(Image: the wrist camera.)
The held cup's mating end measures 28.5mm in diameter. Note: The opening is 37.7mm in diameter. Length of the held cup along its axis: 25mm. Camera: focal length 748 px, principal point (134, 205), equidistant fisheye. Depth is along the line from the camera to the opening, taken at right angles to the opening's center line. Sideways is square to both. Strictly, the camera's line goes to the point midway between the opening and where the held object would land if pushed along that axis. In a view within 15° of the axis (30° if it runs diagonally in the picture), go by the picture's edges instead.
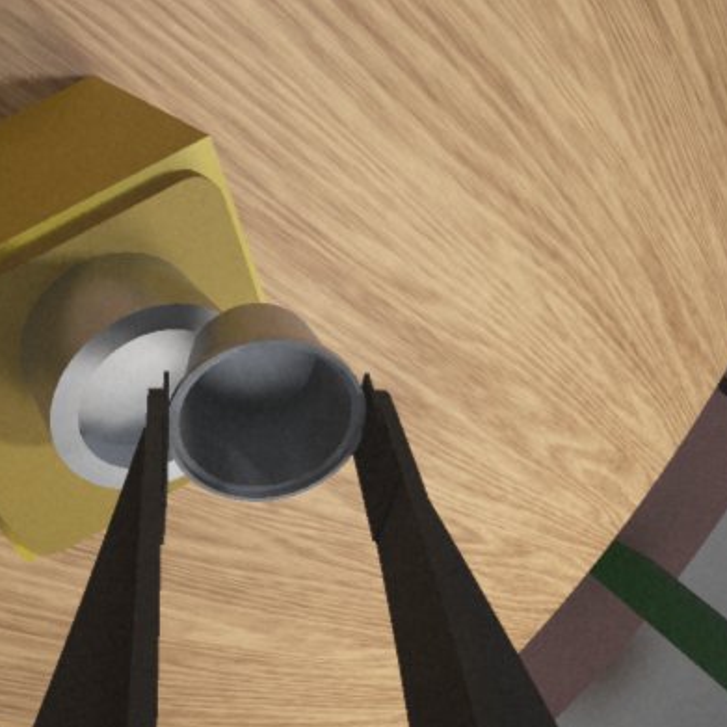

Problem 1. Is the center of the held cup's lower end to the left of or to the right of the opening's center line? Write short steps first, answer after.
Leading end at (254, 360), opening at (157, 403)
Gap along the axis ≈ 8.1 mm
Pushed straight in, it lands at (237, 343)
Its miss has a component of 99.4 px to the right
Scale that way ≈ 4.41 px/mm
Offset = 99.4 / 4.41 = 22.5 mm
Answer: right
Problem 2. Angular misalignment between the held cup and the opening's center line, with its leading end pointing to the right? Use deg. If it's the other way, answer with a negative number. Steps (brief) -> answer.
Leading end at (254, 360)
20 mm back along its center line: (264, 412)
If it were straight, that would be at (302, 408)
The difference has a component of 32.1 px to the left
At about 5.05 px/mm, that's 32.1 / 5.05 = 6.4 mm
Its tail end leans asin(6.4 / 20) = 19° that way, so its leading end points to the right
Answer: 19
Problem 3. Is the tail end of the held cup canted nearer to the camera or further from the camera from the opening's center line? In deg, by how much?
nearer, 14 degrees
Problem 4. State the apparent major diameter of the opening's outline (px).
165 px
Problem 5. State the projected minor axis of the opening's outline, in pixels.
124 px
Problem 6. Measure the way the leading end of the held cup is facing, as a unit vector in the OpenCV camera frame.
[0.04, -0.34, 0.94]
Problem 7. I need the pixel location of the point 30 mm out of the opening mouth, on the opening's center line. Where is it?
(215, 483)
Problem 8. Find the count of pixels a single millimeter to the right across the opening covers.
4.4
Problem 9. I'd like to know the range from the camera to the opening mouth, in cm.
17.1 cm
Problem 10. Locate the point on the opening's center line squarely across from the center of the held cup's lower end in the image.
(171, 422)
